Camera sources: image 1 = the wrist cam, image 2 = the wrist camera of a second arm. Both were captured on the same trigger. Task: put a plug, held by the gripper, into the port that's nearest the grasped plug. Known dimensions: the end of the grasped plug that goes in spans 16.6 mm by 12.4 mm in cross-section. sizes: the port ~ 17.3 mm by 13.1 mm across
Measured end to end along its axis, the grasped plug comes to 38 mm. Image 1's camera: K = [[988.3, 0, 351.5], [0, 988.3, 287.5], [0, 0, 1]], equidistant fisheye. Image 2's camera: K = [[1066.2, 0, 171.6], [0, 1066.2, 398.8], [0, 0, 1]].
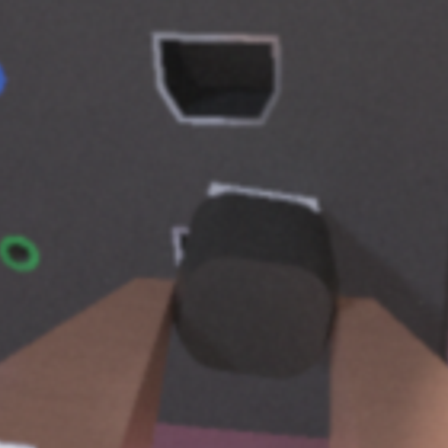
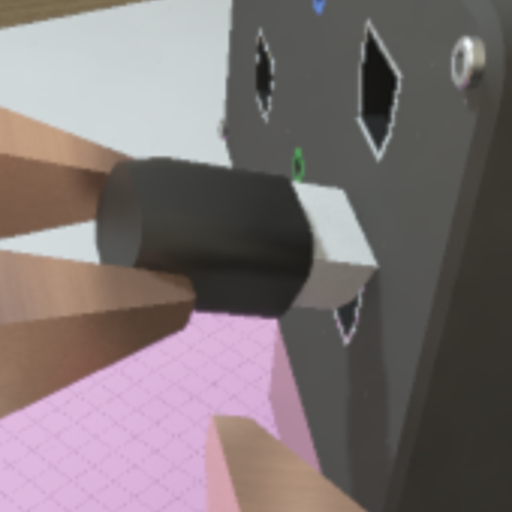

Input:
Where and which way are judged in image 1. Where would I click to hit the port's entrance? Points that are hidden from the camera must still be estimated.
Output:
(231, 267)
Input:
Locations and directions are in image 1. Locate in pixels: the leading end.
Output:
(257, 228)
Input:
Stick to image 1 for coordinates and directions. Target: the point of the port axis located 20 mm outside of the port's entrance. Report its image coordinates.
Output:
(205, 345)
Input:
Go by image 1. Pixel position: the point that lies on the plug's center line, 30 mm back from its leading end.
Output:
(255, 296)
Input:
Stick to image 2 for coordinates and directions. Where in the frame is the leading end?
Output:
(341, 255)
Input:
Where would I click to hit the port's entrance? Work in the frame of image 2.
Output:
(343, 287)
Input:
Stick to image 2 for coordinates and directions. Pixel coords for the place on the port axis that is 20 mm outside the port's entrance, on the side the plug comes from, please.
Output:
(225, 292)
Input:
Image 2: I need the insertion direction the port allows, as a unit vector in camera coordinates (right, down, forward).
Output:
[0.99, -0.05, 0.10]
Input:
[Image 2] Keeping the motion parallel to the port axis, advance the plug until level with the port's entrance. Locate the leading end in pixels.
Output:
(360, 255)
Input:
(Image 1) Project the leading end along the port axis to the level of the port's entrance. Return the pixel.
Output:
(261, 218)
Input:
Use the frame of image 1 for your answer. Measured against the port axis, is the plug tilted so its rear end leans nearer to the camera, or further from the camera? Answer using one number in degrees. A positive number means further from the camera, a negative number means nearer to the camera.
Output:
-20
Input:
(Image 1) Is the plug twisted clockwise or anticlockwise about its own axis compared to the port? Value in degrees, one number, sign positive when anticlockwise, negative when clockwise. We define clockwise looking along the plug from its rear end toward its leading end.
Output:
-10
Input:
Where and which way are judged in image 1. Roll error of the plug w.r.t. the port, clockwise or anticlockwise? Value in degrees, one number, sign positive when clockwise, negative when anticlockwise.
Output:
+10
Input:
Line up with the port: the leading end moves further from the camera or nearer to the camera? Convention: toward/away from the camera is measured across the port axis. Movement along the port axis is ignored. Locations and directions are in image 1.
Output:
Further
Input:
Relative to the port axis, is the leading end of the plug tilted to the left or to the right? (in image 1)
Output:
Left
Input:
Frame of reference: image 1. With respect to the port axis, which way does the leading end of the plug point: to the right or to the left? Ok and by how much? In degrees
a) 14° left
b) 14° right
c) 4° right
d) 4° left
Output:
d
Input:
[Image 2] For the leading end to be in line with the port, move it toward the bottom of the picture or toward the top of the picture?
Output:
Down
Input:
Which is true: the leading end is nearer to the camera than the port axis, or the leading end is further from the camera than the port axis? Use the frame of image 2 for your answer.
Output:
Nearer
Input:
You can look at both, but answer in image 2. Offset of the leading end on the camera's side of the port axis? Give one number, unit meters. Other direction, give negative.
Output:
+0.0105
